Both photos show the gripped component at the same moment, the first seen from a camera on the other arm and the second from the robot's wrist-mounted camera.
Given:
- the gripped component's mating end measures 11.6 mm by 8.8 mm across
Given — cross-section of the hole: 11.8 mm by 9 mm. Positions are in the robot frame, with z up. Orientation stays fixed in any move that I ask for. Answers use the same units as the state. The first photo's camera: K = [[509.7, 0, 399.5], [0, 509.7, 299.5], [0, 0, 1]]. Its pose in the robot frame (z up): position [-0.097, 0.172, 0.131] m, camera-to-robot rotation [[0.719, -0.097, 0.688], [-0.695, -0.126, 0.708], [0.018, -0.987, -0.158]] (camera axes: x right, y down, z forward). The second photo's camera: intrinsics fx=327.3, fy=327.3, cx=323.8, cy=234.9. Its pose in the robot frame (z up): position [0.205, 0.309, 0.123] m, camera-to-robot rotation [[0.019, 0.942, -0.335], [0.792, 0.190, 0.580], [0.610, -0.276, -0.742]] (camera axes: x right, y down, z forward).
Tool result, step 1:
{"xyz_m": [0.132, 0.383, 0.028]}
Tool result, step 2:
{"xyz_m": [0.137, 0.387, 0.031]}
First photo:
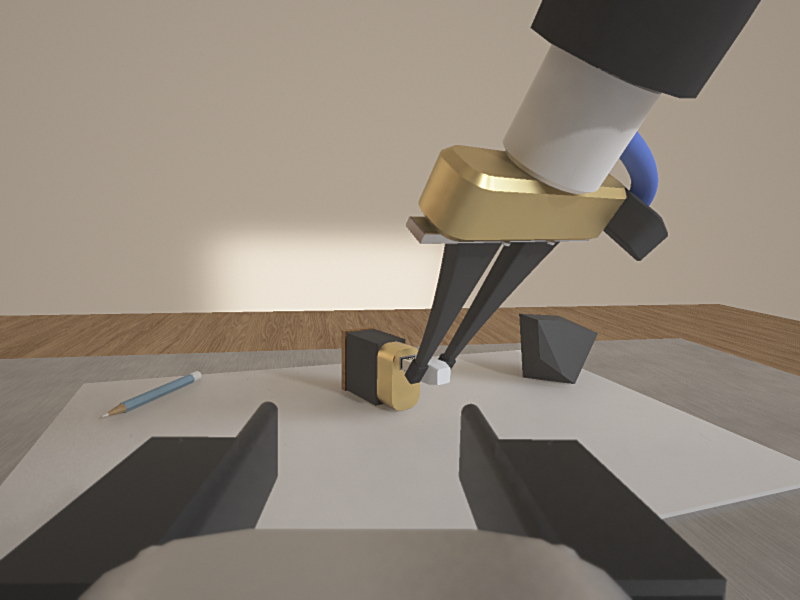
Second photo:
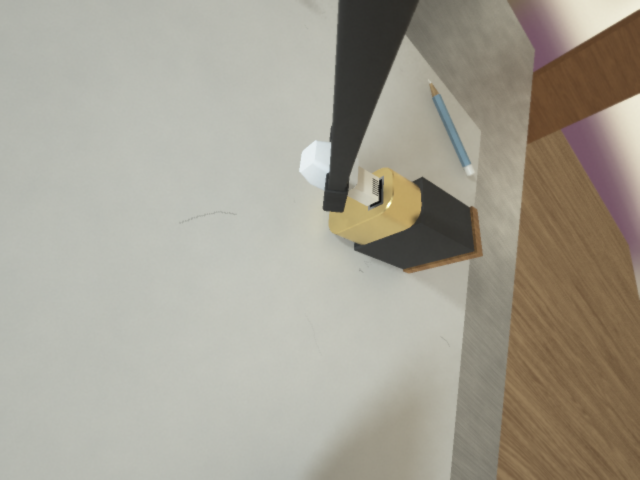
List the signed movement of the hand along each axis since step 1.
[0.005, 0.004, 0.003]
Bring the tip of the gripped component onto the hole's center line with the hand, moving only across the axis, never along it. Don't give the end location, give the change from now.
[0.000, 0.000, 0.000]
